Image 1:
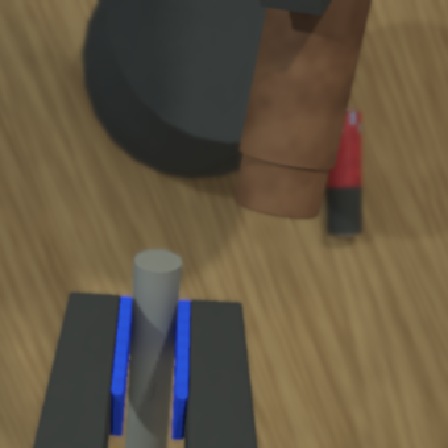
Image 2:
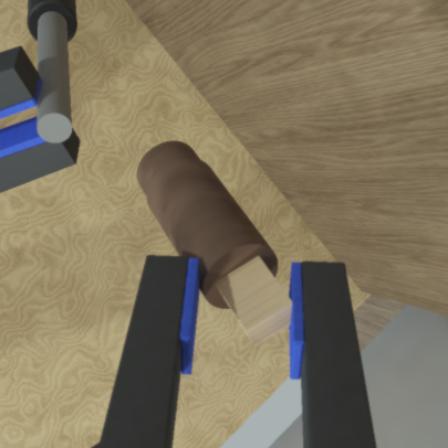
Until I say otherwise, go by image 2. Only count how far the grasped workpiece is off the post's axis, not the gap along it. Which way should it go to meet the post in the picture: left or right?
Left
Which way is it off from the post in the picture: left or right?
Right
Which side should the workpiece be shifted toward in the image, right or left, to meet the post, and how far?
Left, 24 mm
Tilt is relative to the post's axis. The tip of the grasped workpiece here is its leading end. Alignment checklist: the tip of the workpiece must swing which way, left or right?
right
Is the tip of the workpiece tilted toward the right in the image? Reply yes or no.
no
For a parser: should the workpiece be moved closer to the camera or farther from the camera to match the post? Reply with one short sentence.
It should be moved closer to the camera.
